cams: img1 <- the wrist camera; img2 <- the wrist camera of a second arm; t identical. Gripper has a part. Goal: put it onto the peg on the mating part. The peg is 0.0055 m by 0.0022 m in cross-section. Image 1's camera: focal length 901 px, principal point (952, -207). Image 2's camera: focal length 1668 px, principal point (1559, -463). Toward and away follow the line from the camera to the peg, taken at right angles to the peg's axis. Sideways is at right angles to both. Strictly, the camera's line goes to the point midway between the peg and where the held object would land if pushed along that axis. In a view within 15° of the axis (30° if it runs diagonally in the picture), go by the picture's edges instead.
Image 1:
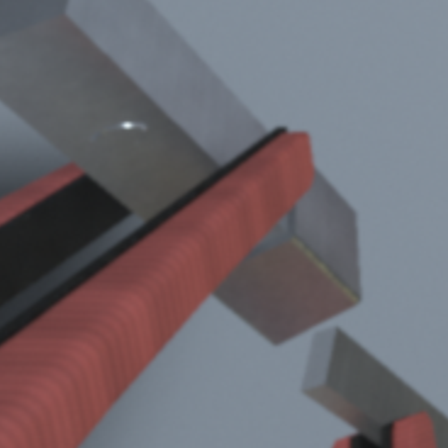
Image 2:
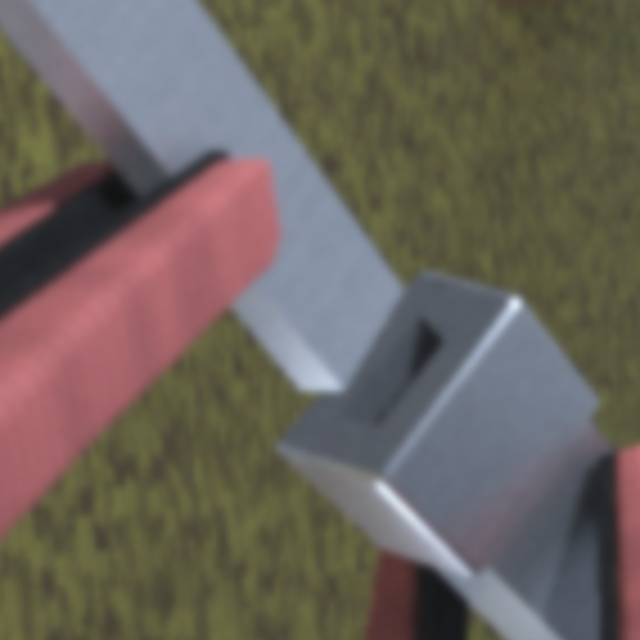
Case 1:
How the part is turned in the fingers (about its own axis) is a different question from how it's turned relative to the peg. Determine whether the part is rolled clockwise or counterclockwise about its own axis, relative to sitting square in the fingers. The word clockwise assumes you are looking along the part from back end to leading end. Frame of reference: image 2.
Counterclockwise
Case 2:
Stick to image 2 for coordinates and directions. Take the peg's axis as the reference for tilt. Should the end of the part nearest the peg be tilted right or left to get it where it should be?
right
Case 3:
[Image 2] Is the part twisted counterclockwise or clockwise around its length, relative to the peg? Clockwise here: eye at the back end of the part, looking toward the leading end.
Counterclockwise
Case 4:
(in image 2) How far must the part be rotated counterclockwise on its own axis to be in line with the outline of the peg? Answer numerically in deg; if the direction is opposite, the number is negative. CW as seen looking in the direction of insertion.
-15
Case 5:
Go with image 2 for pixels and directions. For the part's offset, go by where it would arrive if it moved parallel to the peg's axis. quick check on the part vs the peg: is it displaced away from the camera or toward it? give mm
away from the camera, 4.6 mm
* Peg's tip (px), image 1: (319, 357)
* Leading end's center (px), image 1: (318, 275)
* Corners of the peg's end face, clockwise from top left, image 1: (313, 332), (336, 325), (324, 384), (300, 391)
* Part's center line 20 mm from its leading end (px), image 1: (203, 165)
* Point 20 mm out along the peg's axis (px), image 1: (208, 273)
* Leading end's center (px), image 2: (400, 369)
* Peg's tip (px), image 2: (354, 339)
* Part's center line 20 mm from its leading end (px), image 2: (536, 518)
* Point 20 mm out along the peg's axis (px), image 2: (494, 521)
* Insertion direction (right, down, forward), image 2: [0.00, -0.82, -0.58]
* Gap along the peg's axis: 0.0092 m
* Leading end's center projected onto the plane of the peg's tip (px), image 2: (332, 279)
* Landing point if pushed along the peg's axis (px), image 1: (360, 313)
